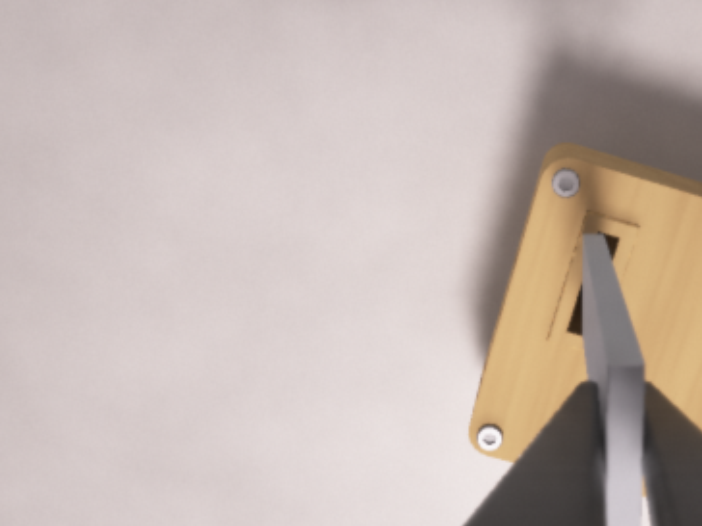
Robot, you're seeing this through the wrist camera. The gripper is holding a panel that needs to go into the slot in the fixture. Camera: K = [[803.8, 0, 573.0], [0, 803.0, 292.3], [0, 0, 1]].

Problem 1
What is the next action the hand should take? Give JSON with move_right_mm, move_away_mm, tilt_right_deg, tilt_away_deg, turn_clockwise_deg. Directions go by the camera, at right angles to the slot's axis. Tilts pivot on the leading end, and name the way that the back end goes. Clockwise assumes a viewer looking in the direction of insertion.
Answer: {"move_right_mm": 0.0, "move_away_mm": 0.0, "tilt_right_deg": 0, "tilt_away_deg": 1, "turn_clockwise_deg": 17}
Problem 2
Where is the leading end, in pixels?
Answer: (592, 286)
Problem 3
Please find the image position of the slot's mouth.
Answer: (592, 285)
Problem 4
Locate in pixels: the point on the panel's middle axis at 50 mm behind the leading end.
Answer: (607, 362)
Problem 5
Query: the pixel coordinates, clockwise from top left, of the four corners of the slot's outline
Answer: (597, 231), (620, 237), (587, 338), (566, 331)
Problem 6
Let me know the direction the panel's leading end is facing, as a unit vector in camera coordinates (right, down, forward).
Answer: [-0.03, -0.26, 0.97]
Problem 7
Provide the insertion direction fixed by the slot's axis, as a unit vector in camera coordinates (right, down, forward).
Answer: [-0.02, -0.27, 0.96]
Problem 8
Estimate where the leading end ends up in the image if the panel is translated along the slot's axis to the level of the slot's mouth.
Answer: (592, 285)
